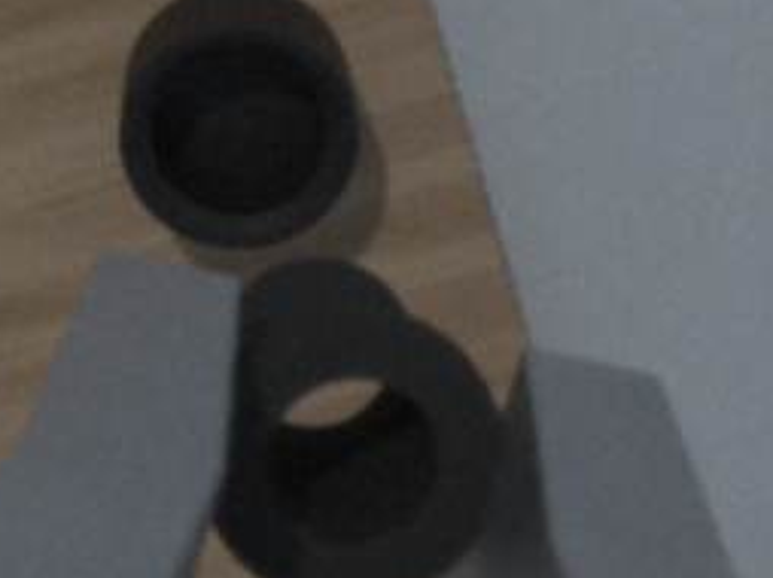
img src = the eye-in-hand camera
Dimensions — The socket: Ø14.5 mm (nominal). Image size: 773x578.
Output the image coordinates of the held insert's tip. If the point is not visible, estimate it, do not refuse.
(315, 353)
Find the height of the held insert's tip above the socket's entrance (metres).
0.0326 m
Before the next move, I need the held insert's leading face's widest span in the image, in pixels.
200 px
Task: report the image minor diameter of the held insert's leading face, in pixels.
189 px
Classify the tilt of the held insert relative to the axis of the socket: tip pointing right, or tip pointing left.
Left
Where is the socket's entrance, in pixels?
(239, 140)
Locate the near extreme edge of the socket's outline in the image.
(233, 56)
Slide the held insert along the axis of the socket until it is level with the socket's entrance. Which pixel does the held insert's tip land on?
(298, 187)
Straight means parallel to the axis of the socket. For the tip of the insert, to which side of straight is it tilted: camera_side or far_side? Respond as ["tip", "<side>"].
["tip", "far_side"]
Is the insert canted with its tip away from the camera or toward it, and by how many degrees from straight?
Tip away from the camera, 7°
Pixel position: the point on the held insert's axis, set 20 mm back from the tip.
(349, 451)
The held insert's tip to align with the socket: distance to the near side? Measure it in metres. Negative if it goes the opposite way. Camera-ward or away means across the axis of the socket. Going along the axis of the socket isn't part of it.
+0.0045
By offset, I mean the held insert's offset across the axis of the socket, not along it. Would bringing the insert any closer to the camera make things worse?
No
